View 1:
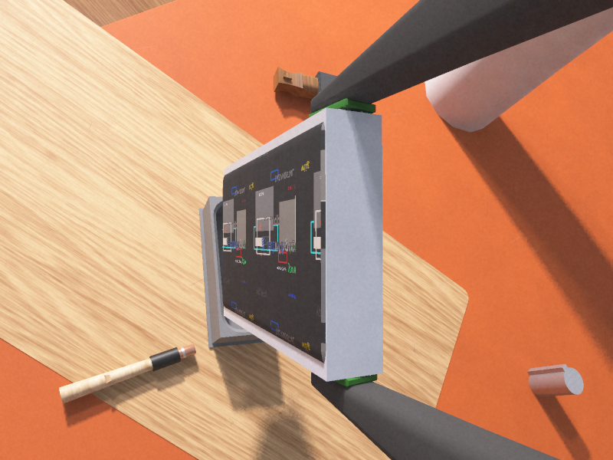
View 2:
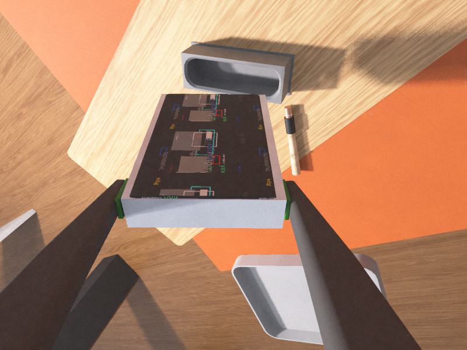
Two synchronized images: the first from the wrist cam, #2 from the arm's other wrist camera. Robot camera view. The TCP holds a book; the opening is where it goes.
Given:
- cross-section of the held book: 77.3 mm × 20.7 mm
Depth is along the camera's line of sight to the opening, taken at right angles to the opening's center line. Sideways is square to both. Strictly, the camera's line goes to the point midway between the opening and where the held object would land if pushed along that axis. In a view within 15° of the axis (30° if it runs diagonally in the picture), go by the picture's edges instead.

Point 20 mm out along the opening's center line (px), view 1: (248, 251)

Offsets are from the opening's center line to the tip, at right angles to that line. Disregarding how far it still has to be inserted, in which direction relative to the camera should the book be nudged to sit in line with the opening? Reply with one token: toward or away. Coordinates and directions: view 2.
toward

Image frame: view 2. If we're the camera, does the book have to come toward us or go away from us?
toward us
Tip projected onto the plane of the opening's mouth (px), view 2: (229, 87)
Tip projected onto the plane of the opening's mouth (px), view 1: (225, 261)

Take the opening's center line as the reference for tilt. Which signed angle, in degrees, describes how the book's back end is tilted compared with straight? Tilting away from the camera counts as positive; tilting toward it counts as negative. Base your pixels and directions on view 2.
-14°

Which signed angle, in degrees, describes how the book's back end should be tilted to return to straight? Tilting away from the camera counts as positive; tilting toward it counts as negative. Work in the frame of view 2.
+14°
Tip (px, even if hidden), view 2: (213, 106)

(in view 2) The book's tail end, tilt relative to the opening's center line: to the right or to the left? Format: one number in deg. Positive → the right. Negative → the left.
+15

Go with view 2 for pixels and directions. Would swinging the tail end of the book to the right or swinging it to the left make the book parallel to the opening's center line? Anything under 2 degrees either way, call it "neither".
Left
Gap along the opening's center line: 36 mm
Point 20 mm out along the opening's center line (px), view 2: (221, 87)
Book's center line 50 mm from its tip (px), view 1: (274, 241)
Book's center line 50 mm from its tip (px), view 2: (209, 141)
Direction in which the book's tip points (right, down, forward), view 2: [0.00, -0.61, 0.79]
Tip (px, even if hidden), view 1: (241, 240)
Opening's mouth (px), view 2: (230, 78)
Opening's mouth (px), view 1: (239, 262)
